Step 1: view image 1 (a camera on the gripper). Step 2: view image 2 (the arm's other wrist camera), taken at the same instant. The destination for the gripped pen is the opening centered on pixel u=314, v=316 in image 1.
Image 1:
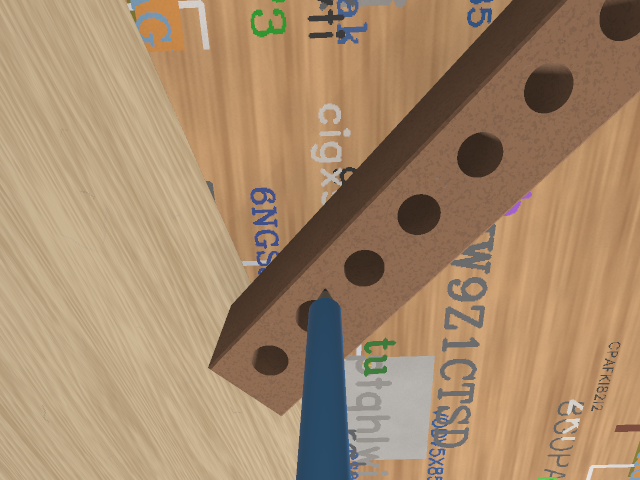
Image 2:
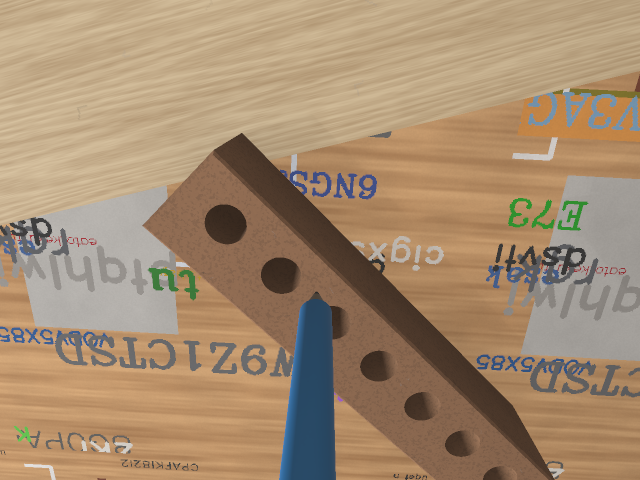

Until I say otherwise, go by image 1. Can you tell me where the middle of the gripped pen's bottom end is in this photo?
[325, 289]
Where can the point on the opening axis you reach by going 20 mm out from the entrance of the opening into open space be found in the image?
[314, 349]
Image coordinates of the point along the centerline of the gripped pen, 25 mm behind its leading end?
[324, 330]
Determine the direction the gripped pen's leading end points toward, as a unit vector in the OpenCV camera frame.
[0.02, -0.37, 0.93]
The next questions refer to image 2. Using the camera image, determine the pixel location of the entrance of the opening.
[281, 275]
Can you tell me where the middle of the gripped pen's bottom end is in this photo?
[316, 292]
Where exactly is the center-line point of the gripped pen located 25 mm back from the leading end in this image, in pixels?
[314, 330]
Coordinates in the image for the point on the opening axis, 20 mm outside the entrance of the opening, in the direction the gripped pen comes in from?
[274, 303]
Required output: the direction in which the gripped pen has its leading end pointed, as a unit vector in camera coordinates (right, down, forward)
[0.02, -0.33, 0.94]
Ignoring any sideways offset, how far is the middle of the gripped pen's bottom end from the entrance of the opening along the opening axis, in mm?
3.2 mm
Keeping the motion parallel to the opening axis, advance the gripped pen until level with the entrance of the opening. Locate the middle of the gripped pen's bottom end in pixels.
[316, 288]
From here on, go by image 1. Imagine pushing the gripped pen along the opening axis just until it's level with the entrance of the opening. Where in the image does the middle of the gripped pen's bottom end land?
[325, 285]
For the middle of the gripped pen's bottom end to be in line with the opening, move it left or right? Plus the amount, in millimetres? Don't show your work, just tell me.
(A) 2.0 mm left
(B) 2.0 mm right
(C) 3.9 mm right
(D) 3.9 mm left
D
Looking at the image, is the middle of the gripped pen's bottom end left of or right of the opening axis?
right
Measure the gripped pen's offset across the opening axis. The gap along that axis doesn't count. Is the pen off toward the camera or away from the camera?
toward the camera
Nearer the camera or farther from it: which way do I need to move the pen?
Farther from it.
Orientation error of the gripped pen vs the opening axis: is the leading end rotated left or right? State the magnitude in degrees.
1° right
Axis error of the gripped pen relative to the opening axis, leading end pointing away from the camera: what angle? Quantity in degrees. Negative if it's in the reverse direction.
0
